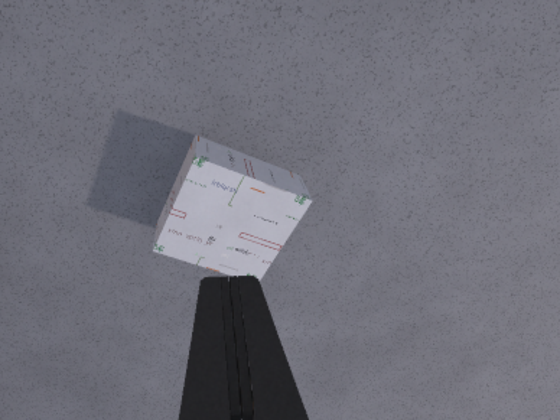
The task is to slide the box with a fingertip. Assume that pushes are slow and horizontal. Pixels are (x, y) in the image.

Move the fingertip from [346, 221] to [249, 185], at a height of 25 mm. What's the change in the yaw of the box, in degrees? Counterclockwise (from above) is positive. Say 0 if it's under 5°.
35
